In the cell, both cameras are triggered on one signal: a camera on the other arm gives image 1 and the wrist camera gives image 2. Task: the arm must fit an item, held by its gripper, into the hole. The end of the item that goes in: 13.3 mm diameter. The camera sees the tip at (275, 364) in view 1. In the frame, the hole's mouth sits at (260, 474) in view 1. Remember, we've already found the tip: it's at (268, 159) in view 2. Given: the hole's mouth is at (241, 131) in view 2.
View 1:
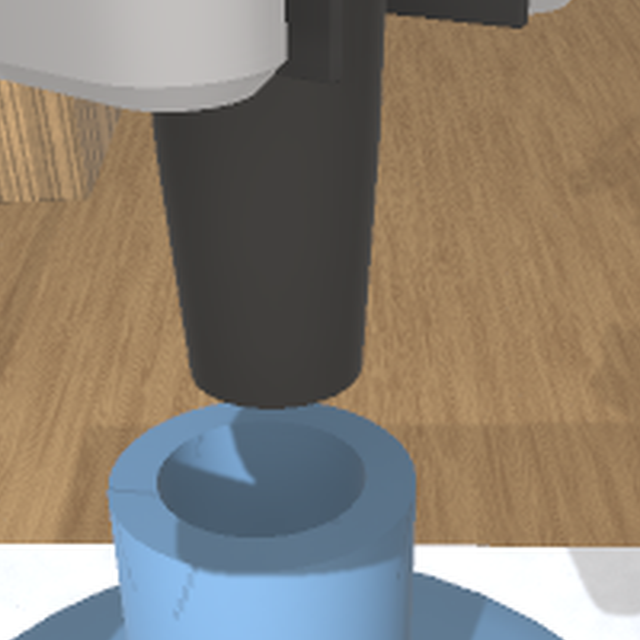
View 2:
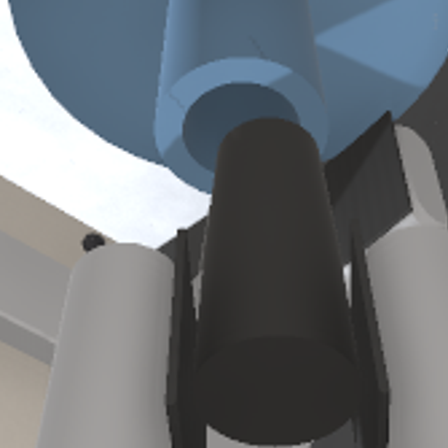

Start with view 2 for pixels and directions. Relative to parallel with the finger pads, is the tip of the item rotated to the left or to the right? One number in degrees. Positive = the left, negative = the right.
-1
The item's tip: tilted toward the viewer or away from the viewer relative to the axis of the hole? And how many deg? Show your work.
Tip at (268, 159)
20 mm back along its center line: (273, 300)
If it were straight, that would be at (277, 297)
The difference has a component of 3.1 px away from the viewer
At about 7.87 px/mm, that's 3.1 / 7.87 = 0.4 mm
Its tail end leans asin(0.4 / 20) = 1° that way, so its tip points toward the viewer
=> Toward, 1°
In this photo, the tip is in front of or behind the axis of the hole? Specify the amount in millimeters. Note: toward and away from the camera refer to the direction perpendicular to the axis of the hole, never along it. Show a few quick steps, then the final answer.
View 2: tip at (268, 159), hole at (241, 131)
View 1: tip at (275, 364), hole at (260, 474)
Let g be the gap along the axis, d the offset away from view 2's camera, and s the offset to the right in view 2
s ≈ 2.9 mm
In view 2 it looks 3.0 mm out along the axis: 0.6 g + 0.8 d - 0.02 s = 3.0
In view 1 it looks 7.3 mm out along the axis: 0.83 g - 0.41 d + 0.37 s = 7.3
Solving: g = 6.9 mm, d = -1.3 mm
=> In front, 1.3 mm
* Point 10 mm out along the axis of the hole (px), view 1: (254, 341)
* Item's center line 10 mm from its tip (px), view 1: (270, 223)
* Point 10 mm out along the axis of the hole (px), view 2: (243, 187)
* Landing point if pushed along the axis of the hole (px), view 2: (266, 122)
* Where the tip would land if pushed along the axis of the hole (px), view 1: (279, 450)
